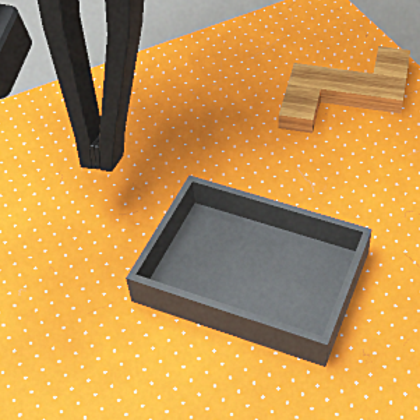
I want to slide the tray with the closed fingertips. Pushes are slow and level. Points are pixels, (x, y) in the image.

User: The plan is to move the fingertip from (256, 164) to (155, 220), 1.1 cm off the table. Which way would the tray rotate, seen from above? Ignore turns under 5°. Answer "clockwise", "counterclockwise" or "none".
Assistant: counterclockwise
